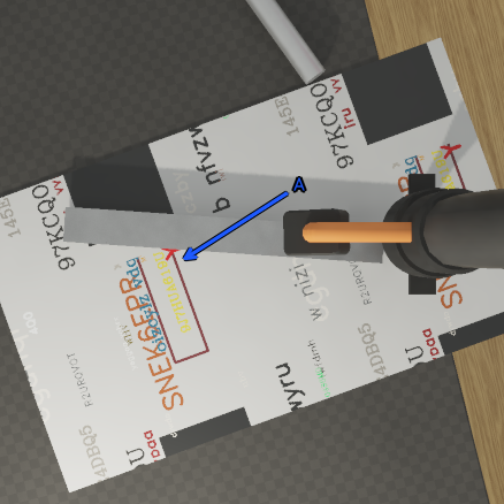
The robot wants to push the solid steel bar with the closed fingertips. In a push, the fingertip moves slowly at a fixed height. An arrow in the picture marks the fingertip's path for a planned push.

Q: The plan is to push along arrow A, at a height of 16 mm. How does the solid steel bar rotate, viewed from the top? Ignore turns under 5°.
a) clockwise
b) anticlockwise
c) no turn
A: c
